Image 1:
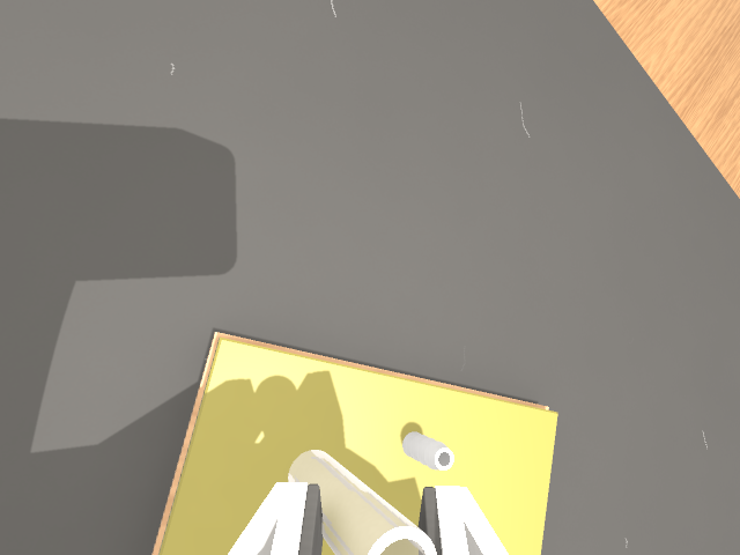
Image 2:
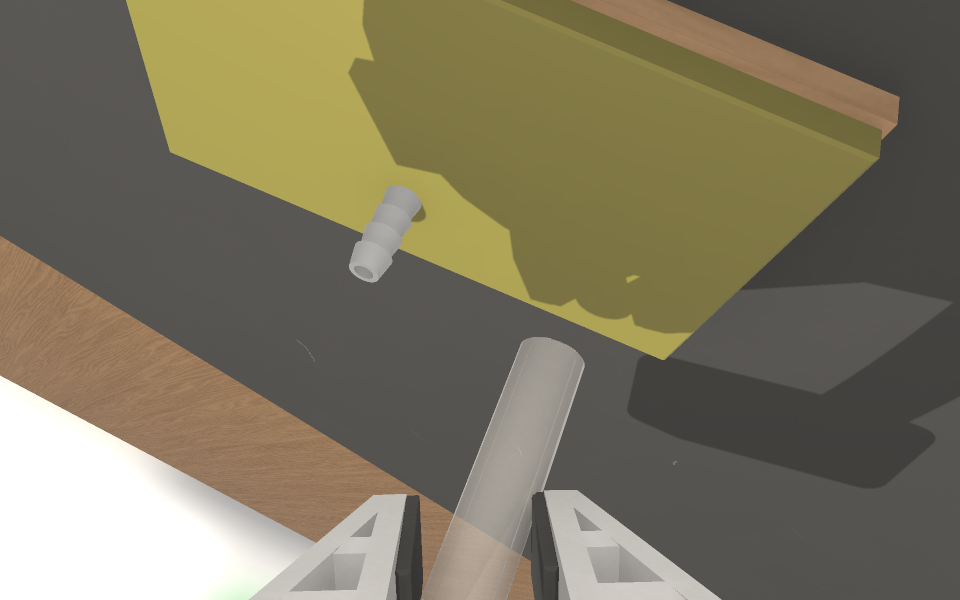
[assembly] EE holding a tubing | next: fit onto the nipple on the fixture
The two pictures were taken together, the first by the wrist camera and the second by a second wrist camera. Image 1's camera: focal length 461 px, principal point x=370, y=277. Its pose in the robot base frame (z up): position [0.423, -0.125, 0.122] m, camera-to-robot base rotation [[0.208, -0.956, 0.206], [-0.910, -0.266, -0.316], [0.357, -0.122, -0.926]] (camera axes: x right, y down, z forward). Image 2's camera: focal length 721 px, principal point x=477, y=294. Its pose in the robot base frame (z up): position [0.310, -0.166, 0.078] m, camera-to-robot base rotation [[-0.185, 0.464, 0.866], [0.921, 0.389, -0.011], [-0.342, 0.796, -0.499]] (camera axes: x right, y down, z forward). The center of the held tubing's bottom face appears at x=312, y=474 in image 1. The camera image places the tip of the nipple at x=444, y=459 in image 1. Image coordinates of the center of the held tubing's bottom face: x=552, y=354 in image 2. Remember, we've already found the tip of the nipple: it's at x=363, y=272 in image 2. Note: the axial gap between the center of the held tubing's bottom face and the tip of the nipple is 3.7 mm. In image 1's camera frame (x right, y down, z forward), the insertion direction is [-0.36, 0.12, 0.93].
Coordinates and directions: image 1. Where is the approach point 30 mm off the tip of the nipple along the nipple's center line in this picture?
x=535, y=502
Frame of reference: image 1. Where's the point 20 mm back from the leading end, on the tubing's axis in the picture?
x=344, y=510
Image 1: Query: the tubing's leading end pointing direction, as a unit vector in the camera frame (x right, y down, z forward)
[-0.37, 0.12, 0.92]
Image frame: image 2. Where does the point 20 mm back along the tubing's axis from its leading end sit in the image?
x=506, y=482
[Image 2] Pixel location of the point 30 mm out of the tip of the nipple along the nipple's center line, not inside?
x=269, y=447
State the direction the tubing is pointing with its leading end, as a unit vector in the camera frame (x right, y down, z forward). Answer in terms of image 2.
[0.35, -0.79, 0.50]
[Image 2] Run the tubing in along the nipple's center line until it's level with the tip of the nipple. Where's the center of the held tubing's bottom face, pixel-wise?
x=560, y=333
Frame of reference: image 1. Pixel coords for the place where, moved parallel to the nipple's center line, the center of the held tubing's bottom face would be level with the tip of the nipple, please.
x=307, y=469
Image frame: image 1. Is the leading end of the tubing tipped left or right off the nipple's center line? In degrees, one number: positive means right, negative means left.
-1
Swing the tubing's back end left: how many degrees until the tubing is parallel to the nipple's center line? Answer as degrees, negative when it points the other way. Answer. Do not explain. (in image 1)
1
